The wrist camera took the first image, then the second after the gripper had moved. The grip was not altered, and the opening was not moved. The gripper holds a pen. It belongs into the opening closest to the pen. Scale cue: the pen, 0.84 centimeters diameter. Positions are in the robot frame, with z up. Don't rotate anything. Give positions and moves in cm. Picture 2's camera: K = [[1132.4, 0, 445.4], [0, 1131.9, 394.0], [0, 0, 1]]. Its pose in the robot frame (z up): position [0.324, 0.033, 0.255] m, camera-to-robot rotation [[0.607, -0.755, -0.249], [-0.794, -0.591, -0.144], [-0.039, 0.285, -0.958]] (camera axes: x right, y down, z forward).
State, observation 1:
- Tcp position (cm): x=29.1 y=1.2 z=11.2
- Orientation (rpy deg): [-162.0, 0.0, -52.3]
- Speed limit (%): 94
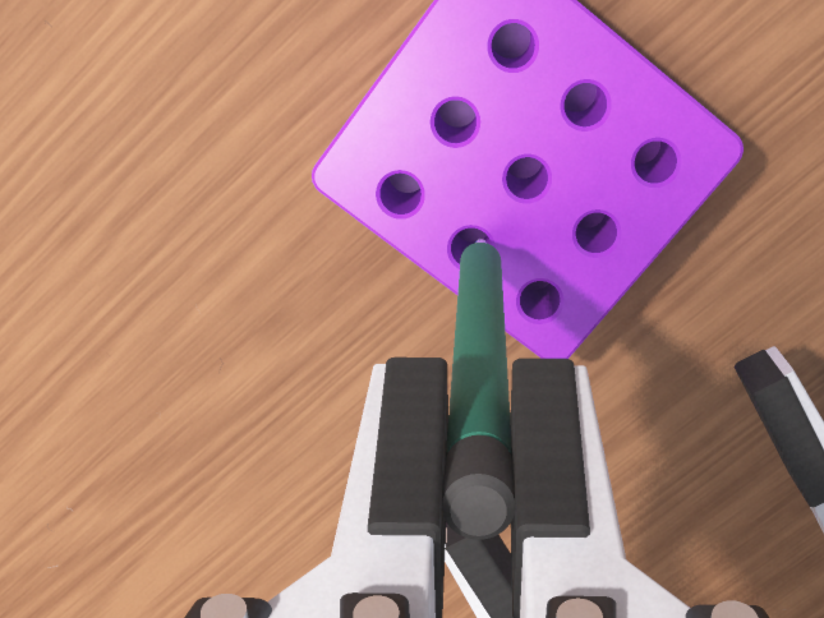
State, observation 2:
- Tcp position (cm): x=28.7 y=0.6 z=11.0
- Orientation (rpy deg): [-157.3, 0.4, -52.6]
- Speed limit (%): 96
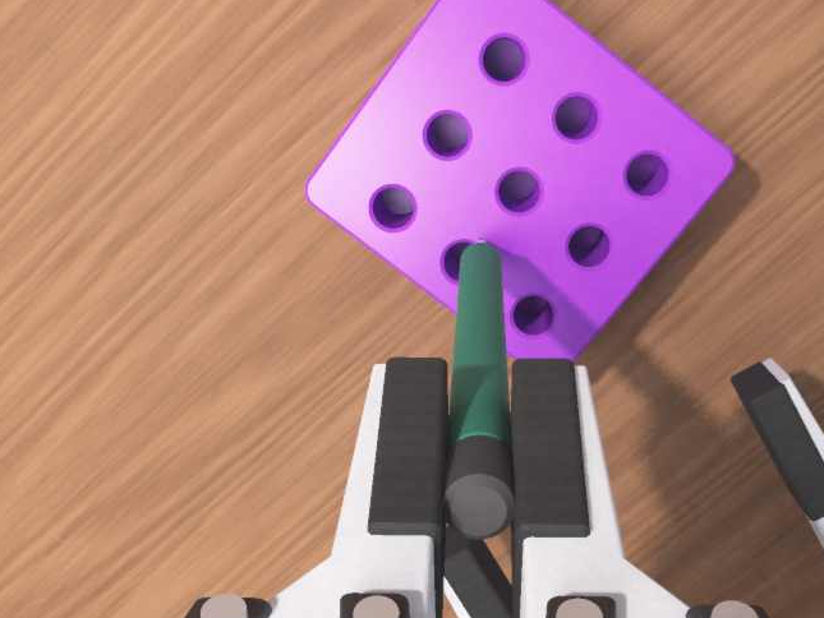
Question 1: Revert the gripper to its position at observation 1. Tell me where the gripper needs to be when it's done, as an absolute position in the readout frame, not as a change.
x=29.1 y=1.2 z=11.2
